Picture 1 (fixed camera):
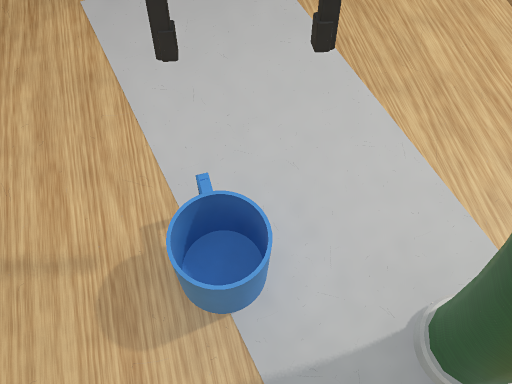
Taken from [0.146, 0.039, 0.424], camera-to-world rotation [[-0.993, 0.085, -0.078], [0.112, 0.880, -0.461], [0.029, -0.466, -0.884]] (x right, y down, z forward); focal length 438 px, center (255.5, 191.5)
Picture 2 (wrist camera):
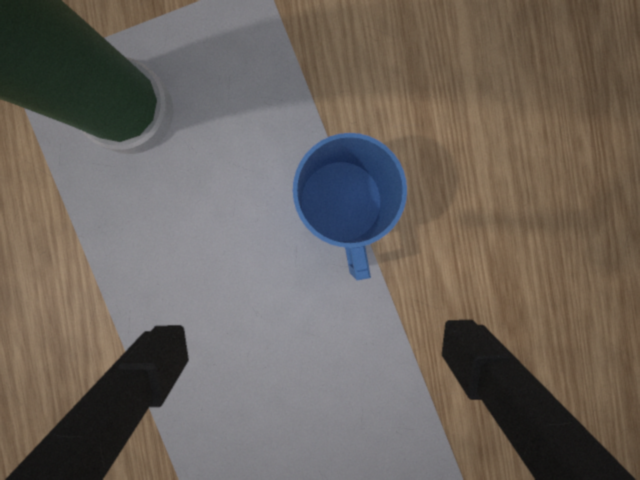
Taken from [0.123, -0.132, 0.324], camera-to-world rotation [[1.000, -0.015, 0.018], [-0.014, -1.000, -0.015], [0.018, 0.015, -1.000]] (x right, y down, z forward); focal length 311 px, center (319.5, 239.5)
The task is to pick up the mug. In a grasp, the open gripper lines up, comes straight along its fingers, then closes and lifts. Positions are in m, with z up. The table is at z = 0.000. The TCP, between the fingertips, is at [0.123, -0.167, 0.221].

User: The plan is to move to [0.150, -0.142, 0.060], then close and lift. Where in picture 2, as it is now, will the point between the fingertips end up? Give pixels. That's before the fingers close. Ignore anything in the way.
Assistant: [346, 246]

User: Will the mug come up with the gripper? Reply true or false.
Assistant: true
